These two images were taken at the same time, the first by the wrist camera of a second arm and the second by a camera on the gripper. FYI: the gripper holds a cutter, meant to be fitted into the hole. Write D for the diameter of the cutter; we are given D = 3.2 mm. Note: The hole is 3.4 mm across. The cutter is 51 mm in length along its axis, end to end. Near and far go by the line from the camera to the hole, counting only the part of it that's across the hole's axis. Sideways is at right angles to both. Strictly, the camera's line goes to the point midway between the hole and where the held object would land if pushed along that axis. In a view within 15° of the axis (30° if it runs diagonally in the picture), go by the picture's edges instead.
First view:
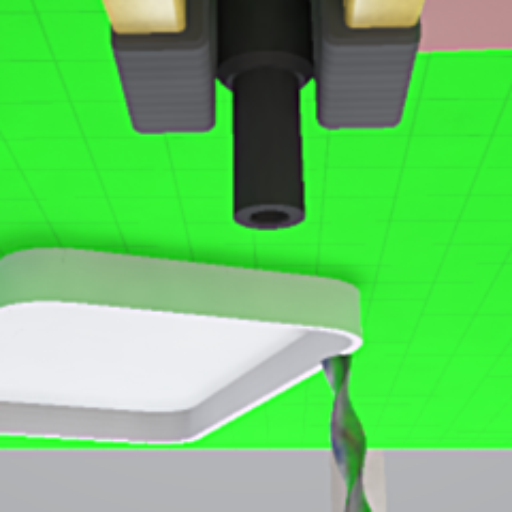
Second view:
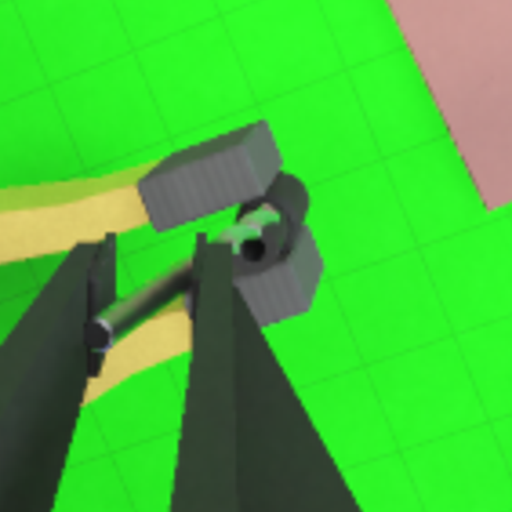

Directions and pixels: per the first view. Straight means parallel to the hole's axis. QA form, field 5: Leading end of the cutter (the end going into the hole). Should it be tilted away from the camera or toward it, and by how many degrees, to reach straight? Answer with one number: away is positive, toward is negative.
-9.4°
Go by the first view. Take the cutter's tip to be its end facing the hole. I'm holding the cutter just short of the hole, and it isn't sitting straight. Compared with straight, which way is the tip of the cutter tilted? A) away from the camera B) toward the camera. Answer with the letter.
A
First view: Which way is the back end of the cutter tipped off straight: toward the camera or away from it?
The back end is tipped toward the camera.
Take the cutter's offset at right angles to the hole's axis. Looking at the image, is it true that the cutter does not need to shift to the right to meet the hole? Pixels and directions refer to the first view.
Yes
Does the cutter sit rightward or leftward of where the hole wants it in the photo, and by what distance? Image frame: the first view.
Rightward, 5.5 mm
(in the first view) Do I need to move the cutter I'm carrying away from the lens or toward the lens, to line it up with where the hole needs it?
I need to move it toward the lens.
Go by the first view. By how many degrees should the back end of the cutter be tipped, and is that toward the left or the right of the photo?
4.4°, toward the left.
